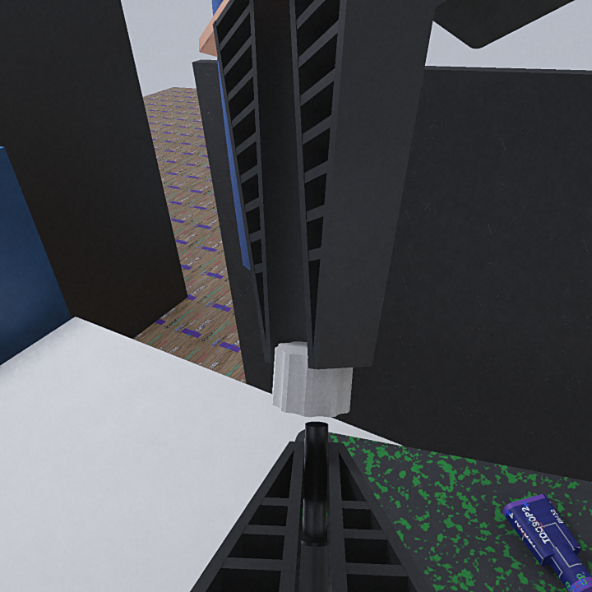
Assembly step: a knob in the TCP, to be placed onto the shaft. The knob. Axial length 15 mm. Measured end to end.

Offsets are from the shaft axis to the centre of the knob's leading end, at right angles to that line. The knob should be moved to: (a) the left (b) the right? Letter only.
b
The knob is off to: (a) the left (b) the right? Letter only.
a
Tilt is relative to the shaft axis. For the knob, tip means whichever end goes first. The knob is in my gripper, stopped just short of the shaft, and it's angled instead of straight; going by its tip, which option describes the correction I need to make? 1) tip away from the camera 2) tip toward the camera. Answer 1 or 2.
2
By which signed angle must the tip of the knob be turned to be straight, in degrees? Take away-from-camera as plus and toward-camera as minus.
-5°
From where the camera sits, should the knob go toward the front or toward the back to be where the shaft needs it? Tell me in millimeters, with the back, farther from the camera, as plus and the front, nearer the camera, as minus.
+1.6 mm
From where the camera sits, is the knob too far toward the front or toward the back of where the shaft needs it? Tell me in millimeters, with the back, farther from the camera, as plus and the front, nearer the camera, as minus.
-1.6 mm
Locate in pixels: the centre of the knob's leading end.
x=311, y=404
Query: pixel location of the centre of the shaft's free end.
x=316, y=424
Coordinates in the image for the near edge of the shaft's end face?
x=316, y=427
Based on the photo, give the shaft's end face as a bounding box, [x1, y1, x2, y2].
[305, 421, 328, 427]
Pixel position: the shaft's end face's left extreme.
x=305, y=423
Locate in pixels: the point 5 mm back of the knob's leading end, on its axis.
x=312, y=385
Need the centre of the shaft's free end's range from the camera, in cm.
13.8 cm
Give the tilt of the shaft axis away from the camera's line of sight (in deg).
76°
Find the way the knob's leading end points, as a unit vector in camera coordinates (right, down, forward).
[-0.07, 0.99, 0.09]
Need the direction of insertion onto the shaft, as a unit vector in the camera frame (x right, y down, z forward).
[-0.02, 1.00, 0.00]
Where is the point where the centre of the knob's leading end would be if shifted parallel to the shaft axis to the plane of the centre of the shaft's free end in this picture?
x=310, y=425
